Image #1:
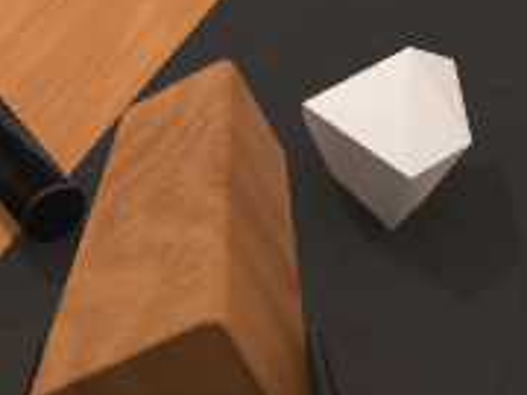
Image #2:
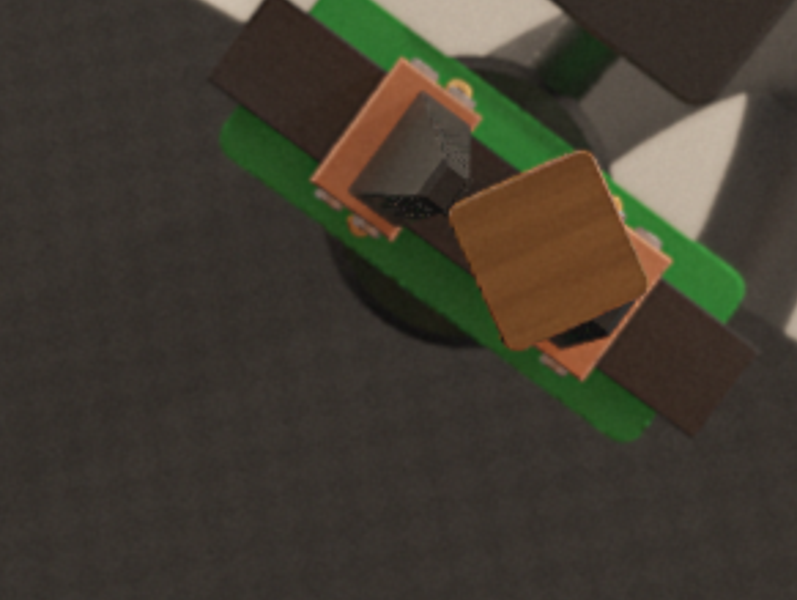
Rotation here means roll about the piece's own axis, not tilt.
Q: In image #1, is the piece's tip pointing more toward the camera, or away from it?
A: away
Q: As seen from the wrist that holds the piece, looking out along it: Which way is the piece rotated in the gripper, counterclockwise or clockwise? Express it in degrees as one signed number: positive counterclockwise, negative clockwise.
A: 29
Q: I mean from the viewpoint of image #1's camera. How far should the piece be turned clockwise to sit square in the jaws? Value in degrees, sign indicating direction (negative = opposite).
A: 29
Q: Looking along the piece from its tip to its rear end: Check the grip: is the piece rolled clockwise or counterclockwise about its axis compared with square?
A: clockwise
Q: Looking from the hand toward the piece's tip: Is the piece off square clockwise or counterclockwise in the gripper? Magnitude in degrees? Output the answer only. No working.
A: 29° counterclockwise
